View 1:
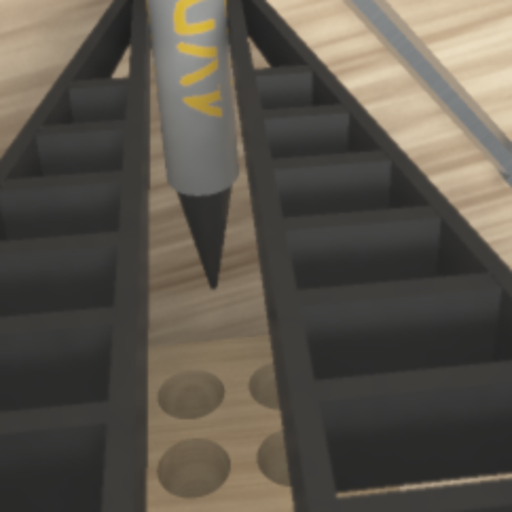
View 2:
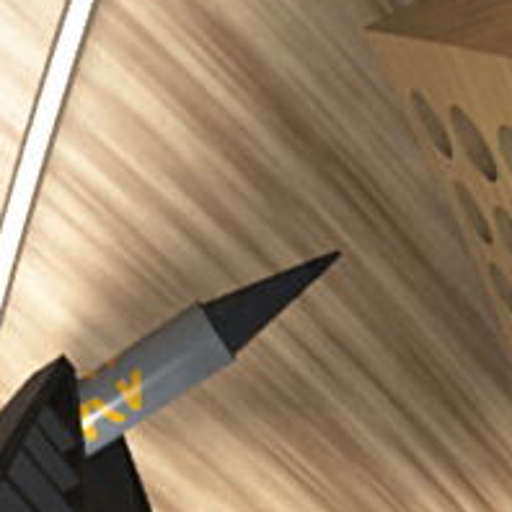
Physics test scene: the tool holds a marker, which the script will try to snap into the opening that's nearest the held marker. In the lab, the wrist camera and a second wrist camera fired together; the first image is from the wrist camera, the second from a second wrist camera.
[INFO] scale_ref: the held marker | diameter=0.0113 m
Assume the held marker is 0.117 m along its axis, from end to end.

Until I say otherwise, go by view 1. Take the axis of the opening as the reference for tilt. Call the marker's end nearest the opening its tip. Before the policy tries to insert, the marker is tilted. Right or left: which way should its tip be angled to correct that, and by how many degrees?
Left, 2 degrees
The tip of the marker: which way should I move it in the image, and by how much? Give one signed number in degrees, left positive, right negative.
2°
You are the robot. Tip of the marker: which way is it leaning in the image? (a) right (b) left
a
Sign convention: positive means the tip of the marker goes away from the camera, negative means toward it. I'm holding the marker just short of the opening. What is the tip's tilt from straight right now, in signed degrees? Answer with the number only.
2
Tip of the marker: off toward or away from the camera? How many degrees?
Away, 2°
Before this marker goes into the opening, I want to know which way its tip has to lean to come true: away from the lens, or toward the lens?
Toward the lens
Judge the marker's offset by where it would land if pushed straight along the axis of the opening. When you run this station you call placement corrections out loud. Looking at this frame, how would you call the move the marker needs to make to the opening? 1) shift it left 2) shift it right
1
